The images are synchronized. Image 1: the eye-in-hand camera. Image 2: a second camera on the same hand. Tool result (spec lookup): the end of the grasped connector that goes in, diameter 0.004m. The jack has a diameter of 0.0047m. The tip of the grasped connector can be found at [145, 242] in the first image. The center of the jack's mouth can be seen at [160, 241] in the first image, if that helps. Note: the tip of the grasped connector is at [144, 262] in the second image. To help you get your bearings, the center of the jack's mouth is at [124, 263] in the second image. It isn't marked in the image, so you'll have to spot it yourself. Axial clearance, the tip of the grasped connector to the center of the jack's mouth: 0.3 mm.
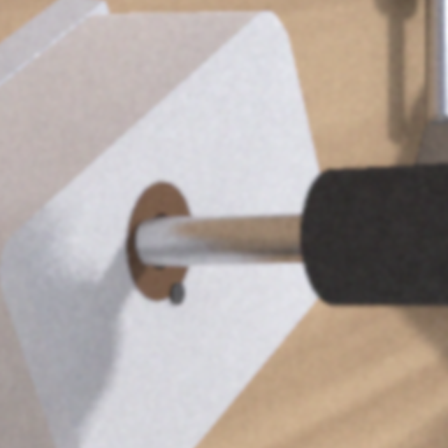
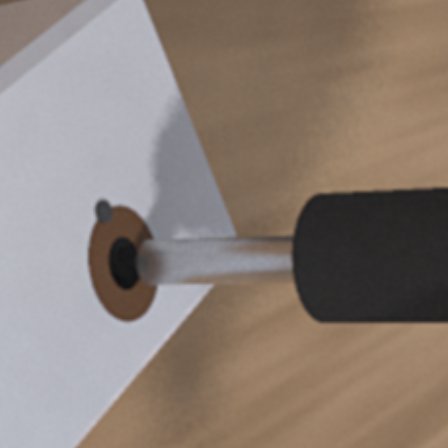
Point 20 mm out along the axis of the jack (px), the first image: [371, 254]
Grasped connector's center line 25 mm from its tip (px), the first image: [415, 235]
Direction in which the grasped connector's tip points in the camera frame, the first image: [-0.85, 0.00, 0.52]
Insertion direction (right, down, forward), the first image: [-0.86, -0.07, 0.50]
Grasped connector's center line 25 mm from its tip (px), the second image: [400, 256]
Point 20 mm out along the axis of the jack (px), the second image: [324, 240]
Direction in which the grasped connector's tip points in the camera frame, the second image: [-0.85, 0.00, 0.52]
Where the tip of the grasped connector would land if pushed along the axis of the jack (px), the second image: [142, 263]
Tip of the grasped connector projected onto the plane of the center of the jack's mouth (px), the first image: [142, 242]
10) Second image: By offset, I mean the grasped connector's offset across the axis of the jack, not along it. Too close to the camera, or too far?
Too far.
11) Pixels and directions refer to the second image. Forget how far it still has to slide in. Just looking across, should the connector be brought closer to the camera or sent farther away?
closer
